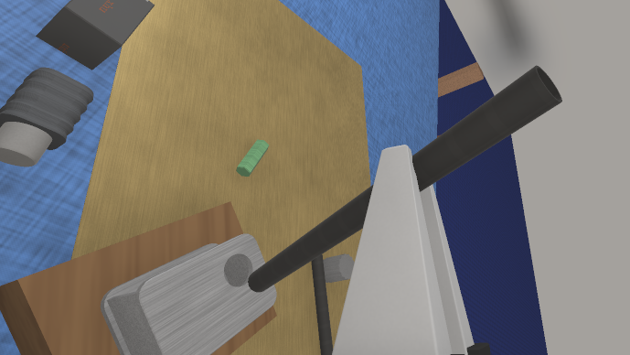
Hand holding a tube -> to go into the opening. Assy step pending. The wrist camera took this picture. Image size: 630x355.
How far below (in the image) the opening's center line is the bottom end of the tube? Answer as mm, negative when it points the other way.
7.6

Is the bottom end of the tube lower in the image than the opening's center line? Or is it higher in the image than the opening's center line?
lower

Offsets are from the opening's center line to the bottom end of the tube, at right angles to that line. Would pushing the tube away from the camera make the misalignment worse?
No

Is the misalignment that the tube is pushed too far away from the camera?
No

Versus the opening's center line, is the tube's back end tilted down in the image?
no

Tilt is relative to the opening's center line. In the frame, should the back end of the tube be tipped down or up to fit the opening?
down

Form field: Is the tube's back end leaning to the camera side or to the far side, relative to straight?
The back end leans 14° to the camera side.
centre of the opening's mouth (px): (238, 270)
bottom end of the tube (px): (259, 281)
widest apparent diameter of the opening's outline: 33 px
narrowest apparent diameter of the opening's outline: 29 px
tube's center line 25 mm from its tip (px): (283, 264)
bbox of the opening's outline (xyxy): [223, 253, 252, 286]
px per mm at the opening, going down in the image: 1.9
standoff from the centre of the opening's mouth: 25.4 mm
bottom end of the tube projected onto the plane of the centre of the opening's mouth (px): (225, 288)
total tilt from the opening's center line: 18°
